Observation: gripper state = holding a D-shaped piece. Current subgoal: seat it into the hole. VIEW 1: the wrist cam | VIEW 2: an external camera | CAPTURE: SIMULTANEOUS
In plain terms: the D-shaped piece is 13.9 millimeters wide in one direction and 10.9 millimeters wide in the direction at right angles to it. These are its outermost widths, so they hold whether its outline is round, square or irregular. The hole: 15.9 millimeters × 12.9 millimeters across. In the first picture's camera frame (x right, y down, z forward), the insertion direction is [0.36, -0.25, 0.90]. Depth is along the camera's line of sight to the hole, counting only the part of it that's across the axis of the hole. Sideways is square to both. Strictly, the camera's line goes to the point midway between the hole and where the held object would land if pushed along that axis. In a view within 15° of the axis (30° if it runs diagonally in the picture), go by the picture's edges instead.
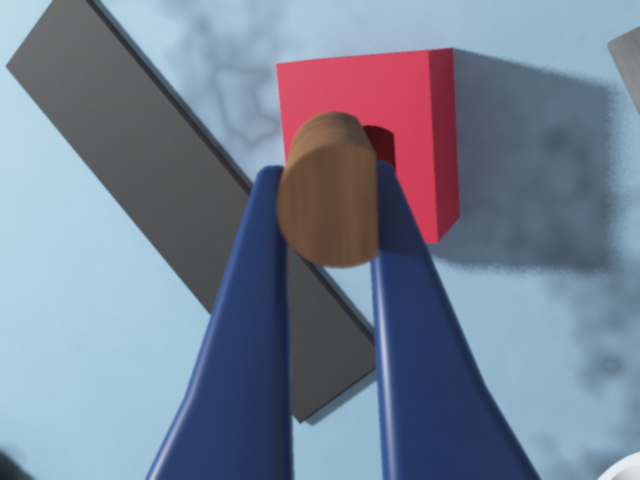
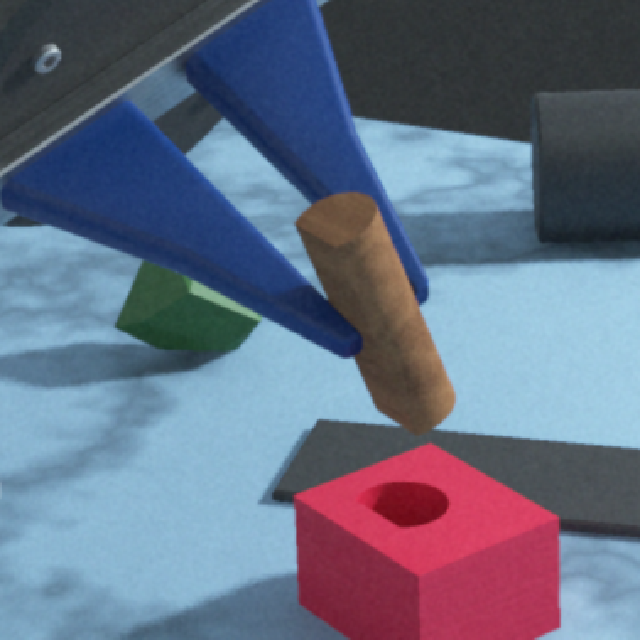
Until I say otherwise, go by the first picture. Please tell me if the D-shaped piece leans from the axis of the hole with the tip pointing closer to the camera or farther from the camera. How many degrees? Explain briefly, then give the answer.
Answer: Tip at (334, 155)
30 mm back along its center line: (338, 191)
If it were straight, that would be at (249, 193)
The difference has a component of 72.7 px closer to the camera
At about 7.39 px/mm, that's 72.7 / 7.39 = 9.8 mm
Its rear end leans asin(9.8 / 30) = 19° that way, so its tip points farther from the camera
Answer: 19 degrees farther

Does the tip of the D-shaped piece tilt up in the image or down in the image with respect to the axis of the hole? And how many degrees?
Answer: 9 degrees up

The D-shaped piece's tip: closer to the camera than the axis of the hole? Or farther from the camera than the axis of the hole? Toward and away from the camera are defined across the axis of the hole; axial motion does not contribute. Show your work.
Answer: The first picture: tip at (334, 155), hole at (370, 168)
The second picture: tip at (415, 408), hole at (401, 504)
Let g be the gap along the axis, d the offset away from the first picture's camera, and s the offset downward in the first picture
s ≈ -4.7 mm
In the first picture it looks 3.9 mm out along the axis: 0.35 g + 0.94 d + 0.05 s = 3.9
In the second picture it looks 15.1 mm out along the axis: 0.88 g + 0.42 d + 0.24 s = 15.1
Solving: g = 19.9 mm, d = -3.0 mm
Answer: closer

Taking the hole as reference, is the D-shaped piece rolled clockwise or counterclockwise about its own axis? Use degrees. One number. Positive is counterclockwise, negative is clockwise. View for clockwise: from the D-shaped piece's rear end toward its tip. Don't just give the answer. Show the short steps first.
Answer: Across its tip, its midline runs from (299, 157) to (368, 153)
Matched to the hole, that would run from (299, 158) to (368, 152)
So it's rolled about 2° clockwise
Answer: -2
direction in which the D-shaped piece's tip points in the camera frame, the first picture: [0.00, -0.25, 0.97]
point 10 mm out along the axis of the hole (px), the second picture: (399, 449)
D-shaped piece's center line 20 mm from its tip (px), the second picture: (374, 314)
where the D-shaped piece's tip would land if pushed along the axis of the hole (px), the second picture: (418, 518)
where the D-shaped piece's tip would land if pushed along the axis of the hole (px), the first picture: (371, 138)

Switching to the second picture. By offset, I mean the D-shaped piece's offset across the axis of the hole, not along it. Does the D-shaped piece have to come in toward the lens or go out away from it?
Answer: out

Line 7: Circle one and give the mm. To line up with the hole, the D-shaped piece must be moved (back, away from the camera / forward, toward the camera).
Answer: Back, away from the camera, 4.9 mm
